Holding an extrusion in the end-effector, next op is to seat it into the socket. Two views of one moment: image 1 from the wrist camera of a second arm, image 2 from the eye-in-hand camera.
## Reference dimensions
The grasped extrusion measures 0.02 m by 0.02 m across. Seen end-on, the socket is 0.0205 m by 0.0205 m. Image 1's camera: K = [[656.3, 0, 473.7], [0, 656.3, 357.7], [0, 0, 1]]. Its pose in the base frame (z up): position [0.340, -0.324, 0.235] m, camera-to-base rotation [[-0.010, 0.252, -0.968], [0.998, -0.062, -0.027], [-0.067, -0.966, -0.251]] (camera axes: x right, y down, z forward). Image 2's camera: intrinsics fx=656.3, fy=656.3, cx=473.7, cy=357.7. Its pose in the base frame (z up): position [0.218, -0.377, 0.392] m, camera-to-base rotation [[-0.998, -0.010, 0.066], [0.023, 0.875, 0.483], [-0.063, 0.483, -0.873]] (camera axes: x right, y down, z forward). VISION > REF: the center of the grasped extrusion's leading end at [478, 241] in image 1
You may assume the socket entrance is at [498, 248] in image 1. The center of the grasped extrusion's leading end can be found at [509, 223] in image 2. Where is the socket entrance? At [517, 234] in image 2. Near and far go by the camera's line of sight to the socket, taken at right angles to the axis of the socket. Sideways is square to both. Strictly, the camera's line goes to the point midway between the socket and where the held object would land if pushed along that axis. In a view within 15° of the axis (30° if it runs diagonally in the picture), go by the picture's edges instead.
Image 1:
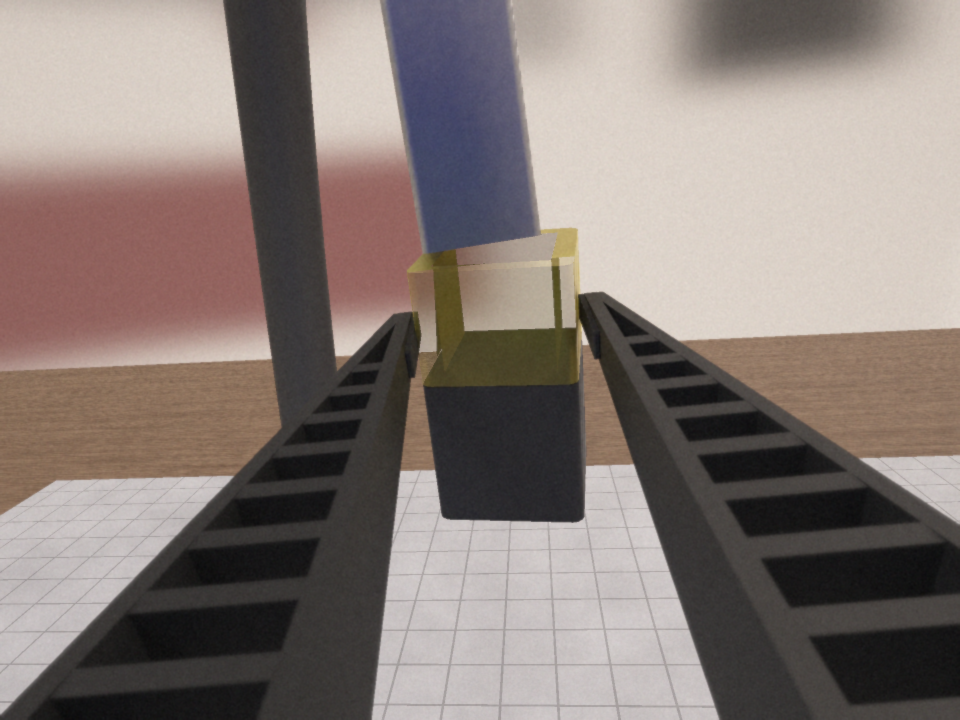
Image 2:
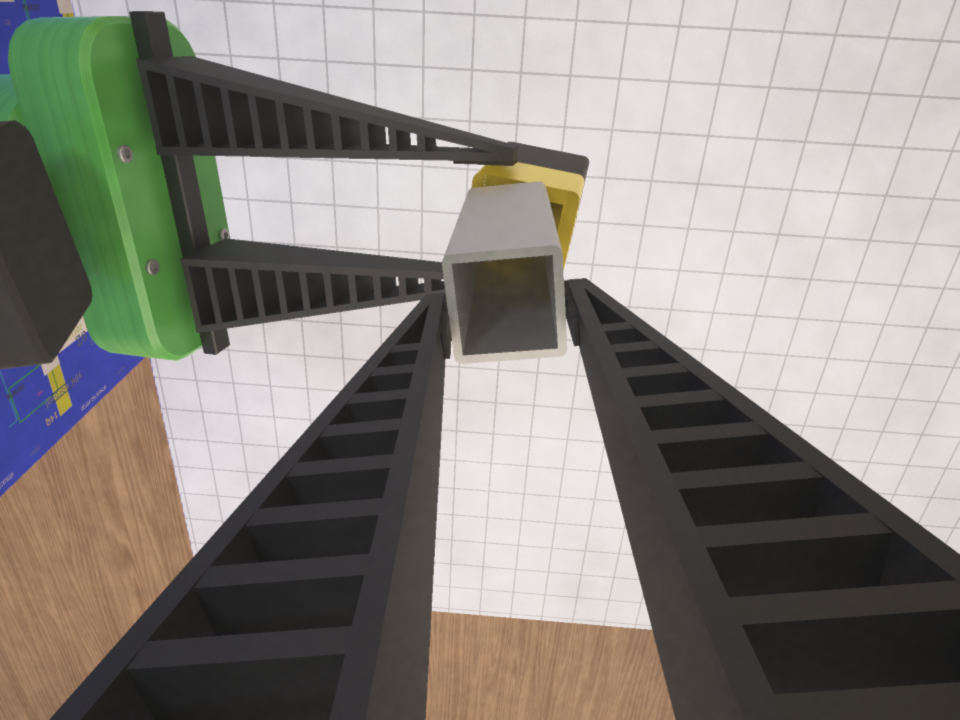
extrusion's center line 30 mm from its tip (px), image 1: [451, 62]
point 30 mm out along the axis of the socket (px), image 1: [482, 69]
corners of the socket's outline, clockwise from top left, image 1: [454, 238], [557, 232], [551, 260], [431, 266]
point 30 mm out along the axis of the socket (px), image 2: [497, 272]
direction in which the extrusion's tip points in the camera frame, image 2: [0.06, -0.41, 0.91]
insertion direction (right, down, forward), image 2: [0.20, -0.45, 0.87]
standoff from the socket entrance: 2.1 mm
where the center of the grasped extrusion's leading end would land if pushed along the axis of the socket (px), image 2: [510, 221]
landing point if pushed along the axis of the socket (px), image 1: [479, 252]
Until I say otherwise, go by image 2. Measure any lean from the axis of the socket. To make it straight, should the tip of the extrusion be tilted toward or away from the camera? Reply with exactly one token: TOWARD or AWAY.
TOWARD
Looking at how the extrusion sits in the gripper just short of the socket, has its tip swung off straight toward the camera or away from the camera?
Its tip has swung 7° away from the camera.
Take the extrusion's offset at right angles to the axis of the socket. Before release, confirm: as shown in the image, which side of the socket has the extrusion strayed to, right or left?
Left
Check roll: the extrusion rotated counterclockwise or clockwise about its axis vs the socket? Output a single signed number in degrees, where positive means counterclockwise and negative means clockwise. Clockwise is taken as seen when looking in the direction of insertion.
15
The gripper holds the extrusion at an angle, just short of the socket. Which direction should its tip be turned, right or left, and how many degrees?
Right, 6 degrees
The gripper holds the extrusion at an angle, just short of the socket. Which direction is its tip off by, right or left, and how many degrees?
Left, 6 degrees
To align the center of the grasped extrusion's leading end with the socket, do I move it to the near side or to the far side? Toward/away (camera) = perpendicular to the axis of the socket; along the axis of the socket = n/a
far side
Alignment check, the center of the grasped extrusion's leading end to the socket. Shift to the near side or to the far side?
far side
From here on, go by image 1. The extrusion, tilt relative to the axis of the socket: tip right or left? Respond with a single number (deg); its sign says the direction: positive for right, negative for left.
3
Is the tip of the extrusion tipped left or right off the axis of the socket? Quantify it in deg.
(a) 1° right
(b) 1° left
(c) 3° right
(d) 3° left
c
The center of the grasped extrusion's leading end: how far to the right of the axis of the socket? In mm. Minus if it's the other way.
-3.5
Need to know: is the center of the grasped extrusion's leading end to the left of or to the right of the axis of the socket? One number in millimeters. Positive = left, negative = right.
3.5
